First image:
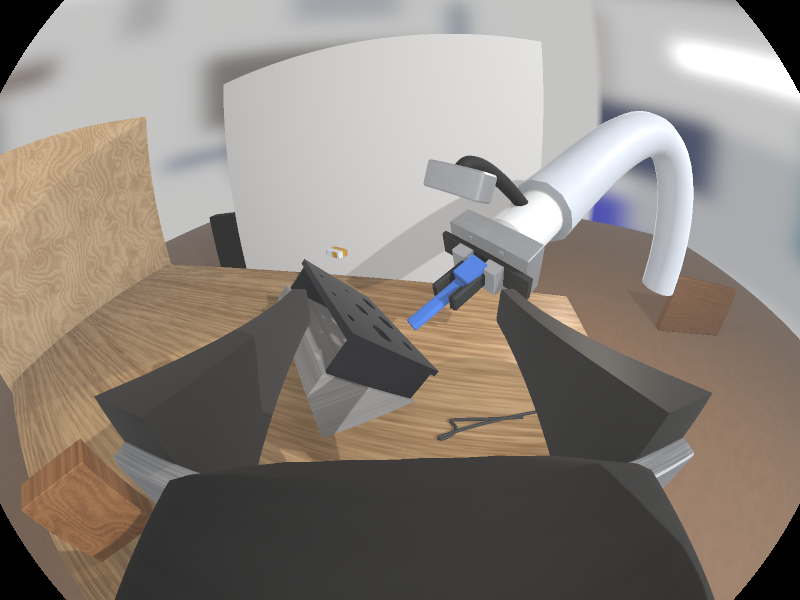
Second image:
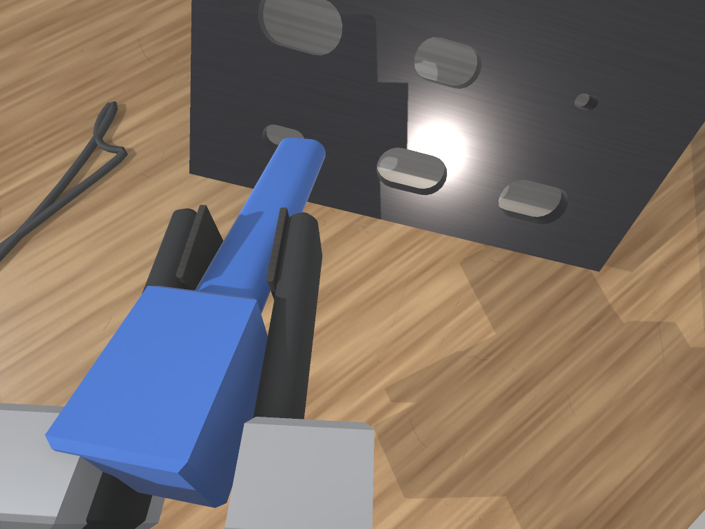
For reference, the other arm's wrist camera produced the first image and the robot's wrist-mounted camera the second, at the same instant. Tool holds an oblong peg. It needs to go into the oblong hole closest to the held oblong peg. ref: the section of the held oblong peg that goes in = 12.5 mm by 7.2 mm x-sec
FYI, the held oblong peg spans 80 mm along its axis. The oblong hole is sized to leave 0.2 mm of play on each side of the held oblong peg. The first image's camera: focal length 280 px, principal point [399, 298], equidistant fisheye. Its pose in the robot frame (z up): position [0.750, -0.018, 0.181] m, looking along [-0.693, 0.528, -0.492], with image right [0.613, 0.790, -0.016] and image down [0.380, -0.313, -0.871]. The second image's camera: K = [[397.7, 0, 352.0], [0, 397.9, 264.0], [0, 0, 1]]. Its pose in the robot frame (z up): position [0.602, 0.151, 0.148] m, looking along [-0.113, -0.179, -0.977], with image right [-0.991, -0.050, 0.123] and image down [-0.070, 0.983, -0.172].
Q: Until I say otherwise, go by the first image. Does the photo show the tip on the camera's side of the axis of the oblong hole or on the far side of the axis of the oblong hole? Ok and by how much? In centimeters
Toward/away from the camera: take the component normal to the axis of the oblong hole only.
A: far side, 0.3 cm
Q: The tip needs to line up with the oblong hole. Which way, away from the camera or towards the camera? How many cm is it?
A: towards, 0.3 cm
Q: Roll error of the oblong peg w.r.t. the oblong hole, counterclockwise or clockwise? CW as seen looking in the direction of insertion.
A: counterclockwise
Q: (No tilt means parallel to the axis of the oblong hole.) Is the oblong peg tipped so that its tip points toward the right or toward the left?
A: Its tip points toward the left.
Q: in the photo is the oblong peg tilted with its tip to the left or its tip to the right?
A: left
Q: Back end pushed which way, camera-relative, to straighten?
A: Toward the camera.
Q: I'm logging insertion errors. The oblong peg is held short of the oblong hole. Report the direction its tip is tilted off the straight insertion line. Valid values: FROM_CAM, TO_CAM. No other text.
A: TO_CAM
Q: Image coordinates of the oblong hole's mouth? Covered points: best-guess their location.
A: [407, 346]
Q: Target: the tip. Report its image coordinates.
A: [411, 325]
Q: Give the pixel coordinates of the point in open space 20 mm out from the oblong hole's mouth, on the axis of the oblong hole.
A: [422, 326]
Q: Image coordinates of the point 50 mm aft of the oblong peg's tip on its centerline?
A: [456, 287]
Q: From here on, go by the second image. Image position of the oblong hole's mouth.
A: [283, 139]
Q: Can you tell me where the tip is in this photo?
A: [302, 149]
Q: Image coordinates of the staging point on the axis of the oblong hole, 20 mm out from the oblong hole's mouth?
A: [268, 161]
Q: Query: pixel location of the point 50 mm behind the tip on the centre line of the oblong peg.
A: [230, 296]
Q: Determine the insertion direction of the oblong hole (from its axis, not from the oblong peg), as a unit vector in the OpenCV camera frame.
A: [0.05, -0.54, 0.84]
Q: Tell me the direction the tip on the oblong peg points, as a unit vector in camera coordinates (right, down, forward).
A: [0.17, -0.72, 0.68]
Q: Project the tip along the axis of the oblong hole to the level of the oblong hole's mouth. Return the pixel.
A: [310, 134]
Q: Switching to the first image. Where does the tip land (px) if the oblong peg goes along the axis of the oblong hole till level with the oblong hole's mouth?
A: [400, 339]
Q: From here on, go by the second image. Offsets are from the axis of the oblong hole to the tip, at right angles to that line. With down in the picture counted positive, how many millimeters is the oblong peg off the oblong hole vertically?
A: -2 mm
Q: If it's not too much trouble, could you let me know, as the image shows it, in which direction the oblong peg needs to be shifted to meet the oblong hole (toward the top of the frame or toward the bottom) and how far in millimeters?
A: Toward the bottom of the frame, 2 mm
